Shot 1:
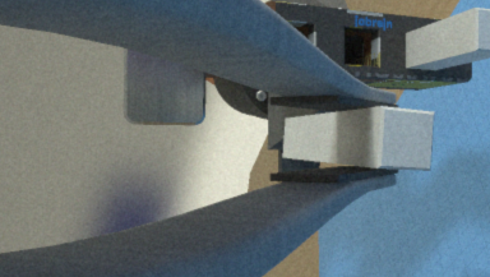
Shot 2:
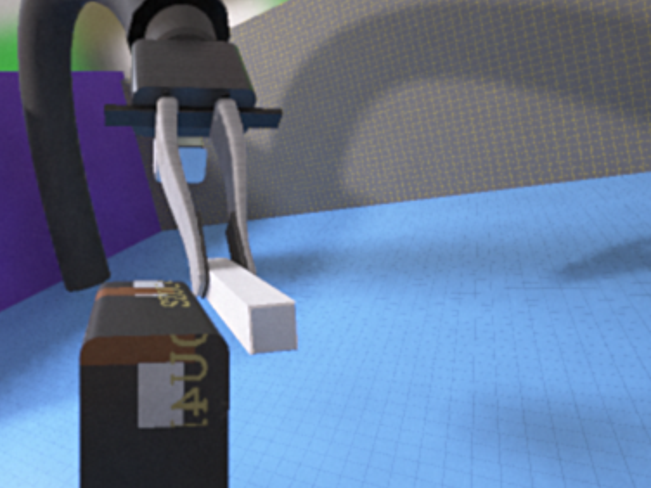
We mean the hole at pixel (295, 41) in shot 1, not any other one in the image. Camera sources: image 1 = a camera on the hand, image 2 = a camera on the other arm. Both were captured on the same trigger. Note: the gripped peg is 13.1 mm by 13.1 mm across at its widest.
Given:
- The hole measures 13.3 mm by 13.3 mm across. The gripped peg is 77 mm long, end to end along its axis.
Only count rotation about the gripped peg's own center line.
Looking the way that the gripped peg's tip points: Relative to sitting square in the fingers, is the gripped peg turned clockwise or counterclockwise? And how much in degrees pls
clockwise, 4°
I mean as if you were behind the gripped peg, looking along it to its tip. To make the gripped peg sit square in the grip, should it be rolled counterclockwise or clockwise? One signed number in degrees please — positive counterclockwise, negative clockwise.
4
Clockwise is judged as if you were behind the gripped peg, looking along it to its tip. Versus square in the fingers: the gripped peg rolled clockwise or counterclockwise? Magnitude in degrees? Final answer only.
clockwise, 4°
